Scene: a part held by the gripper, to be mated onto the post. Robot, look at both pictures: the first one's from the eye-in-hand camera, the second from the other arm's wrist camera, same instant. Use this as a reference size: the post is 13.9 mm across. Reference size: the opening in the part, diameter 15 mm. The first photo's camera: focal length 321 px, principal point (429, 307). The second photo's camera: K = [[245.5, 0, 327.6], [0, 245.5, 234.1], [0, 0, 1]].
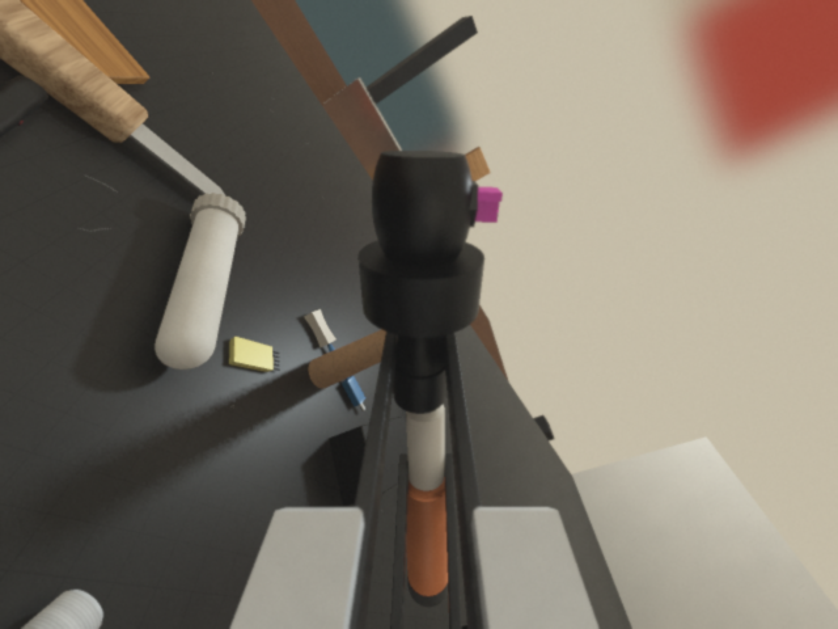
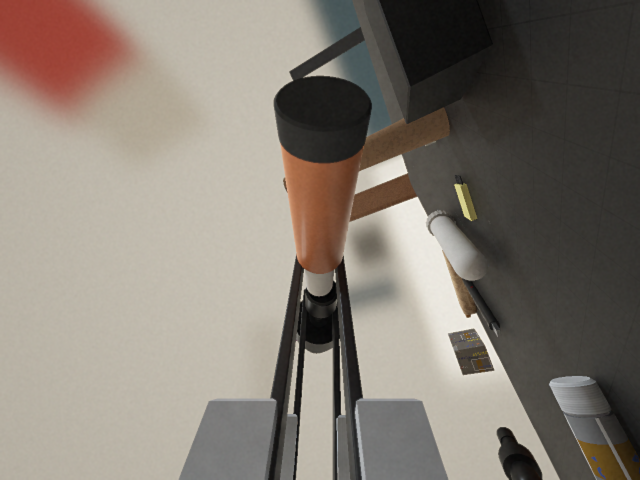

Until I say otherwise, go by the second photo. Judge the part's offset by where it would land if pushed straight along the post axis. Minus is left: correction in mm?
-1.7 mm

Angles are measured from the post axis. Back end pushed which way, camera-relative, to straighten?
Away from the camera.

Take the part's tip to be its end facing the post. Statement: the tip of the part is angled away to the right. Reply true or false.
true

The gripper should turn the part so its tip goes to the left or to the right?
So the tip goes to the left.

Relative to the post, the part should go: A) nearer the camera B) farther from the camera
B

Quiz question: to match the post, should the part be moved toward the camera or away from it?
Away from it
